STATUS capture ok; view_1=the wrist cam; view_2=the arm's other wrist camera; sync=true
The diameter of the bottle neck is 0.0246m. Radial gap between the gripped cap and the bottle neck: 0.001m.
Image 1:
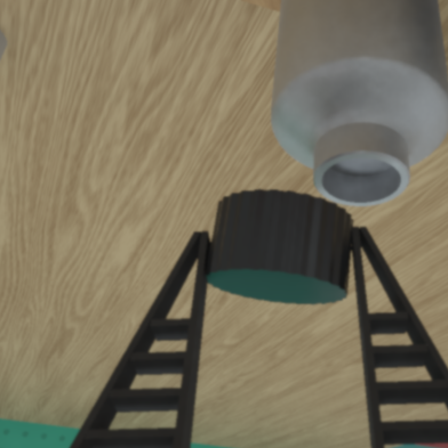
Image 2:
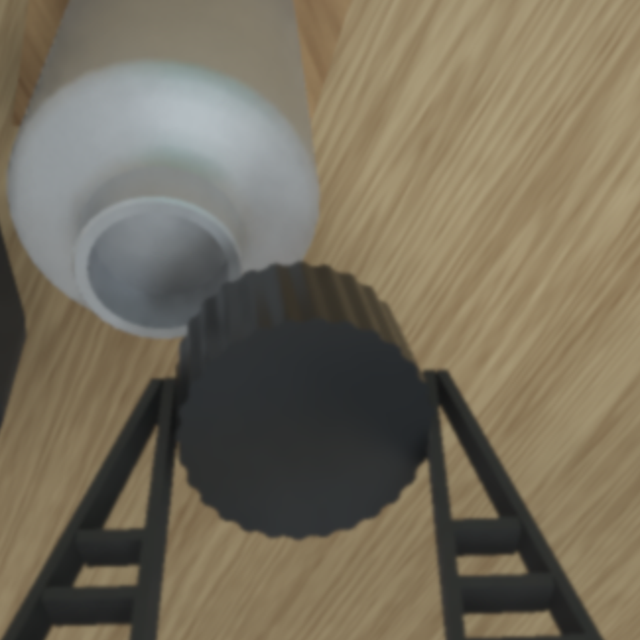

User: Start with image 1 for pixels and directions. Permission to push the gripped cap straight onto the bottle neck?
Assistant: Not yet. Swing the gripped cap's tail end 4.1° right and 11.0° to the near side, pivoting on its leading end. Shift the gripped cap 18.2 mm right and 7.1 mm to the far side. Then slide it straight on.
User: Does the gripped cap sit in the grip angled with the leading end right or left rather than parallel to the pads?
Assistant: right
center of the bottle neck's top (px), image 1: (361, 181)
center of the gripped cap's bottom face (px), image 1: (285, 215)
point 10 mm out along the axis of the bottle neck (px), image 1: (361, 215)
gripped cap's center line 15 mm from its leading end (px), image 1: (277, 278)
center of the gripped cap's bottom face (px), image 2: (292, 368)
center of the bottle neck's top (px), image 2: (158, 273)
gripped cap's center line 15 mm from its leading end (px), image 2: (305, 425)
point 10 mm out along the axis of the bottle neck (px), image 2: (154, 314)
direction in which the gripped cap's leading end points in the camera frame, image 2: [-0.15, -0.44, 0.89]
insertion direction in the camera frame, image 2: [-0.08, -0.61, 0.79]
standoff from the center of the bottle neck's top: 15.0 mm
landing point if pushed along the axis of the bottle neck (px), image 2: (287, 304)
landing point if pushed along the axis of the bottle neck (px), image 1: (288, 163)
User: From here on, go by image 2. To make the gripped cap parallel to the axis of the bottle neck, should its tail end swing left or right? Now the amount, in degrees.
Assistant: left, 2.9°
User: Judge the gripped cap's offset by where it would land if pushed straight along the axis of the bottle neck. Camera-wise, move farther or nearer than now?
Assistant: Nearer
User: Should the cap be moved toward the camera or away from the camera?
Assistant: toward the camera
